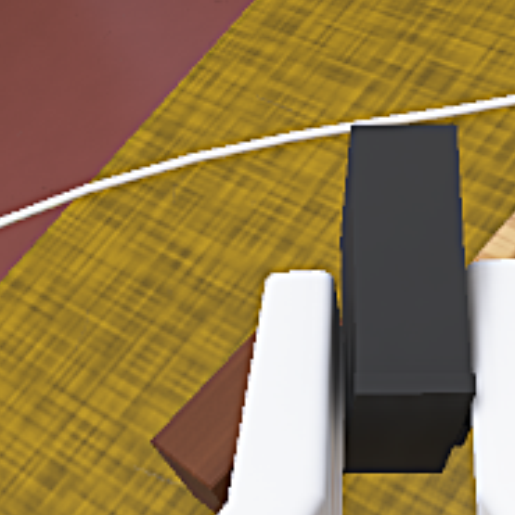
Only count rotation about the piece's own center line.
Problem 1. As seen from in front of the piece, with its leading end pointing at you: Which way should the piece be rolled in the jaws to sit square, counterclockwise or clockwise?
clockwise
